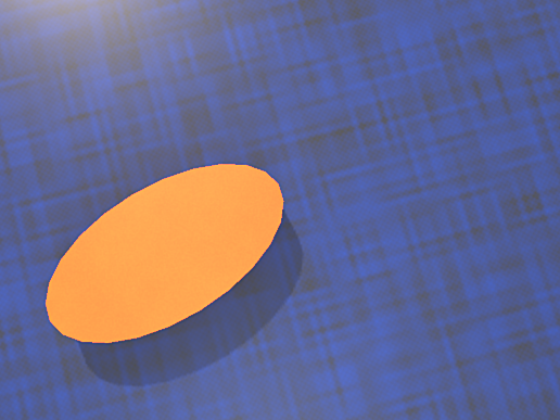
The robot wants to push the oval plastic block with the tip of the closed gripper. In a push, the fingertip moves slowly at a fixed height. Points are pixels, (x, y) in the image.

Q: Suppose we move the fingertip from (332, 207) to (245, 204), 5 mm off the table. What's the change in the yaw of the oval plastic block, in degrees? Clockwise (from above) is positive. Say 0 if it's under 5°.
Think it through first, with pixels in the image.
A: In the image, it goes mostly left.
The center of mass is at (168, 251).
The push's line passes above the center of mass.
Pushing left, above the center of mass, turns it counterclockwise.
Answer: -10
